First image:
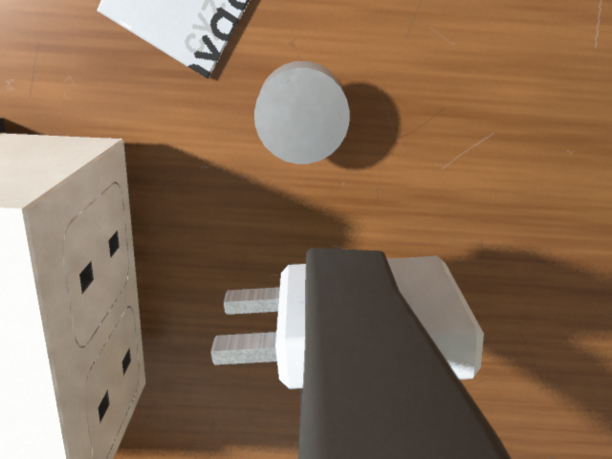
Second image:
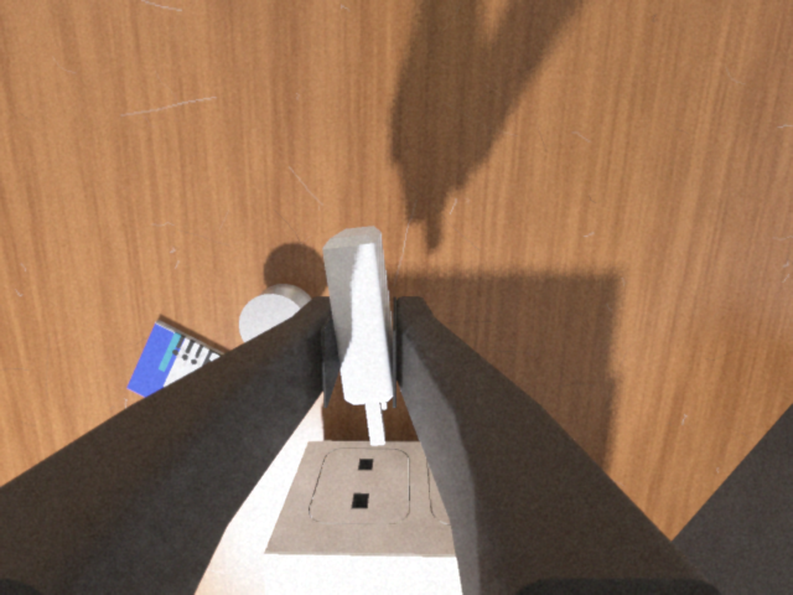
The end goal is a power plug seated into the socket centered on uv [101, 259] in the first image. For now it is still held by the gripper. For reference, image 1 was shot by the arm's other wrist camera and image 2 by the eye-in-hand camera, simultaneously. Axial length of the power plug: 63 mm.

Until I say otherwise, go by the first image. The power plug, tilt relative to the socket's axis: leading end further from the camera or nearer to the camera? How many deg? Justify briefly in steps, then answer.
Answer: If it were straight, the power plug would be seen about 82° from end-on
It's seen about 79° from end-on
Its tail end leans 82 - 79 = 3° nearer to the camera, so its leading end points further from the camera
So: Further, 3 degrees
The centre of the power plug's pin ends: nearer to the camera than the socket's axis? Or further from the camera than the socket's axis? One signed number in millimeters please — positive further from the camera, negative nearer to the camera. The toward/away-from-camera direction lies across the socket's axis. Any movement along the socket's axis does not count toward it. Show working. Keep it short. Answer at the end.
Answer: The first image: leading end at [220, 324], socket at [101, 259]
The second image: leading end at [380, 422], socket at [363, 481]
Let g be the gap along the axis, d the offset away from the first image's camera, and s the offset downward in the first image
s ≈ 16.4 mm
In the first image it looks 30.0 mm out along the axis: 0.94 g + 0.34 d - 0.02 s = 30.0
In the second image it looks 5.9 mm across the axis (right is positive): 0.59 d + 0.81 s = 5.9
Solving: g = 36.8 mm, d = -12.5 mm
So: -12.5
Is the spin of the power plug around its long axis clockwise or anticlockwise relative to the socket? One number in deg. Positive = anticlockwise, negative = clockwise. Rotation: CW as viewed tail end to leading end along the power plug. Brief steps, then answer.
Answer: Across its leading end, its midline runs from [218, 318] to [221, 330]
Matched to the socket, that would run from [219, 317] to [220, 330]
So it's rolled about 1° anticlockwise
So: 1
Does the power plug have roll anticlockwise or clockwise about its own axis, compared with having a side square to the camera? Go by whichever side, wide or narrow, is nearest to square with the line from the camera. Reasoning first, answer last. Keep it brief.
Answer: Across its leading end, its midline runs from [218, 318] to [221, 330]
Square to the camera, that would run from [219, 316] to [220, 332]
So it's rolled about 33° anticlockwise
So: Anticlockwise
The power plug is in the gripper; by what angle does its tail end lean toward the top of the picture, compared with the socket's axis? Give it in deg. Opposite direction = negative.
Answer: 6
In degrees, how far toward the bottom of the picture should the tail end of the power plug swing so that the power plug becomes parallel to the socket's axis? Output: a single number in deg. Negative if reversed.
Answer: 6
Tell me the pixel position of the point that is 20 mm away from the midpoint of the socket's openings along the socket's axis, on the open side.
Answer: [170, 262]
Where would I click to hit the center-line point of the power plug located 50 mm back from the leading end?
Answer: [411, 313]
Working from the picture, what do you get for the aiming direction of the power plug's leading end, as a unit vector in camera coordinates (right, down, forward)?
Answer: [-1.00, 0.06, 0.02]
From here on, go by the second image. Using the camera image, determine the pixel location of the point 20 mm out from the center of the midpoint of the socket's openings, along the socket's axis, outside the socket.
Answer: [362, 435]
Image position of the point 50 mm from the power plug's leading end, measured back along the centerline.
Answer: [360, 274]
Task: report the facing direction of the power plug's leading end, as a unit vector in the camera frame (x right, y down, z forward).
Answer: [0.11, 0.97, 0.23]
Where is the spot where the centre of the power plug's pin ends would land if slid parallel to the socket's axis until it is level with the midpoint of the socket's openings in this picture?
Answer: [381, 516]
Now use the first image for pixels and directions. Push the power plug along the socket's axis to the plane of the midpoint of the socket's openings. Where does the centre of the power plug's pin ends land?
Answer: [78, 318]
